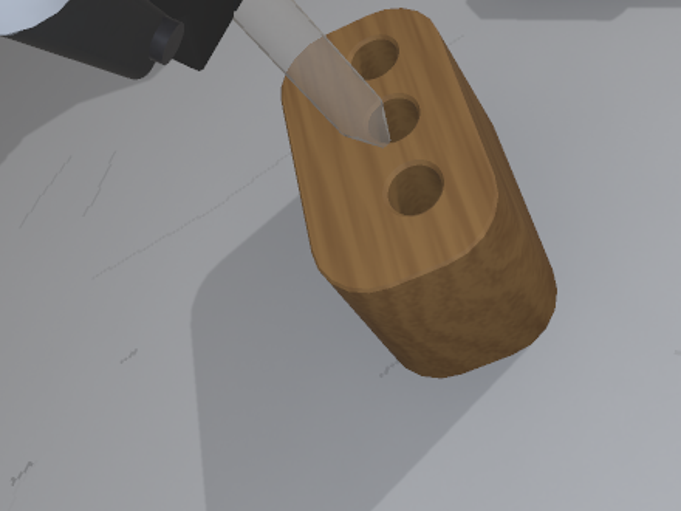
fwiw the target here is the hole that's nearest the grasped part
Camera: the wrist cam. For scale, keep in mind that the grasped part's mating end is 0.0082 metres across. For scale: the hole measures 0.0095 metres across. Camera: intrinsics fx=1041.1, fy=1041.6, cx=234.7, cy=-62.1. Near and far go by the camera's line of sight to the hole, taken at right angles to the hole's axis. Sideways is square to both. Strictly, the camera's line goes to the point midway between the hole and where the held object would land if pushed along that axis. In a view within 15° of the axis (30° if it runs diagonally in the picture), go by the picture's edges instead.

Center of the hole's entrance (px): x=412, y=187
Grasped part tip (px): x=384, y=142
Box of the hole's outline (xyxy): [386, 163, 439, 213]
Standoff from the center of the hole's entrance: 15.4 mm
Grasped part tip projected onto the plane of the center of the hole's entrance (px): x=421, y=194
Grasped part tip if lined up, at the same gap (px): x=376, y=135
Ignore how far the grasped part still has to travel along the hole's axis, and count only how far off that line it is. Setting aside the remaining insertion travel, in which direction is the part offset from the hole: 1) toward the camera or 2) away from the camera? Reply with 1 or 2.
1
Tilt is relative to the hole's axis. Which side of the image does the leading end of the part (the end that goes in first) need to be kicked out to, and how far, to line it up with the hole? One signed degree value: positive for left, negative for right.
6°
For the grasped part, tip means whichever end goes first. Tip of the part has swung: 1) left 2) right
2
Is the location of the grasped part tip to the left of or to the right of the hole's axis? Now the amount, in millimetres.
Right, 0.5 mm
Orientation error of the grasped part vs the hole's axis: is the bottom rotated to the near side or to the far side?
Near side
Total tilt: 9 deg
